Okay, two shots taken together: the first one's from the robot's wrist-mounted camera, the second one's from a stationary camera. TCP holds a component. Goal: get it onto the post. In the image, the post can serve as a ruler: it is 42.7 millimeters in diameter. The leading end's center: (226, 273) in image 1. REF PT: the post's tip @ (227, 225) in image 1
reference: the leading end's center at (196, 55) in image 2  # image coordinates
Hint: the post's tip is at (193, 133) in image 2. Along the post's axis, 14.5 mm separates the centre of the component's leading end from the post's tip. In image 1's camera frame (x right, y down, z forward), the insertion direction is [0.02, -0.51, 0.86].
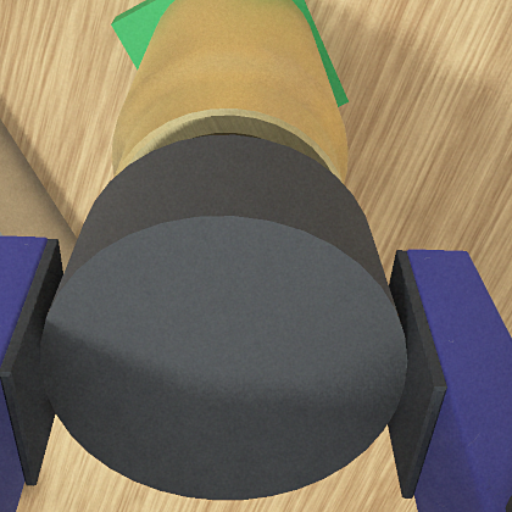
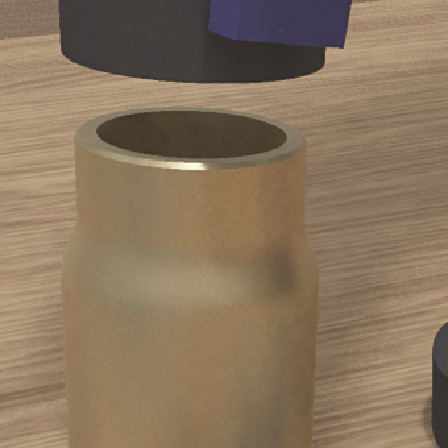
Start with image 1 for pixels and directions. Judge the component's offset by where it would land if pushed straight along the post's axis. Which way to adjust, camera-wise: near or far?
Near.
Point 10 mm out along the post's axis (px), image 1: (226, 255)
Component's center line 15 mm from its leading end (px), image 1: (224, 330)
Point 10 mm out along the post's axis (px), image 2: (193, 80)
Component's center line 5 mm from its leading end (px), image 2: (196, 28)
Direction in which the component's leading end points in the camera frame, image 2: [-0.09, 0.92, 0.38]
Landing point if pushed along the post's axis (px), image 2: (196, 132)
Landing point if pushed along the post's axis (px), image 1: (227, 229)
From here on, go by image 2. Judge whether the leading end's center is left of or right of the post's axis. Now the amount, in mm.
0.5 mm right
